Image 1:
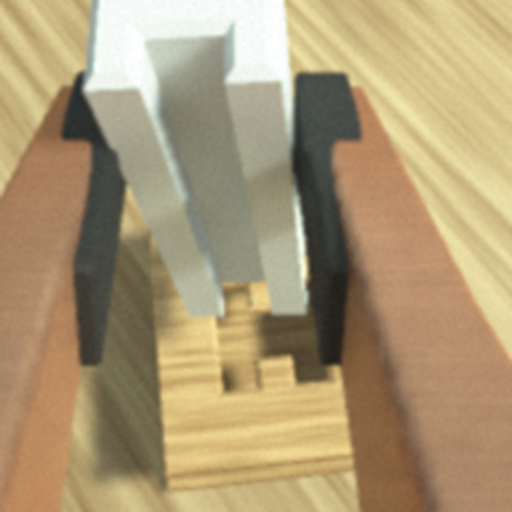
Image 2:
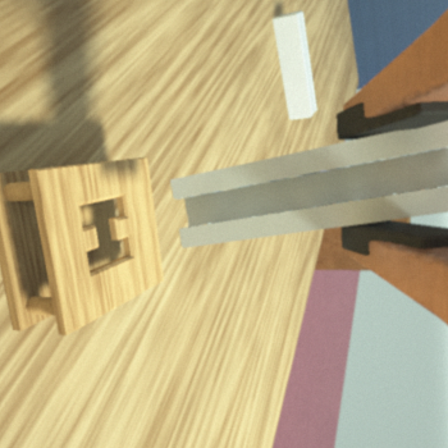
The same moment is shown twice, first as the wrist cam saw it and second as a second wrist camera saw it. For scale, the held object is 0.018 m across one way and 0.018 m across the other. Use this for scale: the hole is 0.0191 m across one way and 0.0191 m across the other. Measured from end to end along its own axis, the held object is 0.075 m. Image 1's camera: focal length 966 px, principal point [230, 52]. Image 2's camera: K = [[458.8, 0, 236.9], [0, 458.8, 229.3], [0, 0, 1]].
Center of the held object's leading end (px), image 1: [247, 261]
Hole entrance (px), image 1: [269, 331]
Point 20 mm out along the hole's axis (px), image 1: [276, 296]
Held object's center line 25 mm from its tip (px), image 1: [232, 201]
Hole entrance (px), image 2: [109, 232]
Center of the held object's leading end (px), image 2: [190, 212]
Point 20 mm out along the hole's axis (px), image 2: [166, 231]
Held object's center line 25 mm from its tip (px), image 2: [273, 197]
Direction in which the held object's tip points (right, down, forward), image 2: [-0.89, 0.13, 0.43]
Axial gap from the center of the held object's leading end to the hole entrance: 25.8 mm
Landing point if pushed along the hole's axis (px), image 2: [116, 215]
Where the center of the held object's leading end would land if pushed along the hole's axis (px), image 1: [242, 310]
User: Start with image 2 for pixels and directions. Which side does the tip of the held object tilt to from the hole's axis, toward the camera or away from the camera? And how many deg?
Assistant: 1° away
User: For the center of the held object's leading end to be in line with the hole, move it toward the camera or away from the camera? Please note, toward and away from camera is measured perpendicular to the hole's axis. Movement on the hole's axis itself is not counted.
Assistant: Toward
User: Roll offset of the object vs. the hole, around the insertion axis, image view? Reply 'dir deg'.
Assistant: cw 6
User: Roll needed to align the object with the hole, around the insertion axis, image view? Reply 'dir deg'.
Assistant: ccw 6
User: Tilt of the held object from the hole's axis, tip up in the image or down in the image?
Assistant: Down
